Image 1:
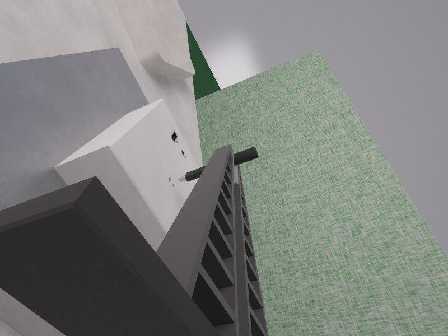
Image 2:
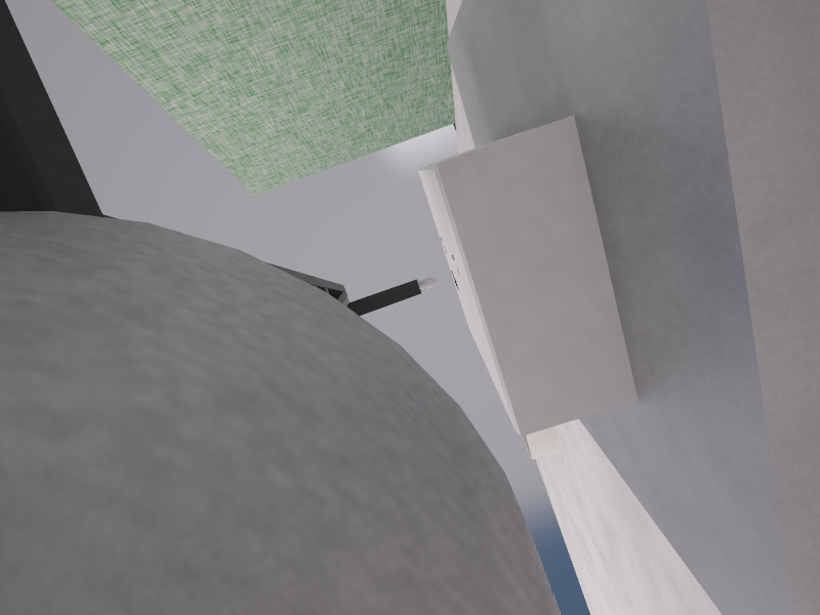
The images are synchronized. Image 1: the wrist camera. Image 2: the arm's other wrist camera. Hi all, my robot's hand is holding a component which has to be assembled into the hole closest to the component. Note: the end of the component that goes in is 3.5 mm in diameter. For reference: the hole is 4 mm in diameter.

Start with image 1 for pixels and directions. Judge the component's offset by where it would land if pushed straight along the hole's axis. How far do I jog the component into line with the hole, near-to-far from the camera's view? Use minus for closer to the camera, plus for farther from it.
+4 mm
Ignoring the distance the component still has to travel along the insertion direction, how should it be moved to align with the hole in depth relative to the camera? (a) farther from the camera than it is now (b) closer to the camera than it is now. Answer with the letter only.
a
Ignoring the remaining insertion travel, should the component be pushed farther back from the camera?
Yes.
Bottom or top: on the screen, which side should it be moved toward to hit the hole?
top
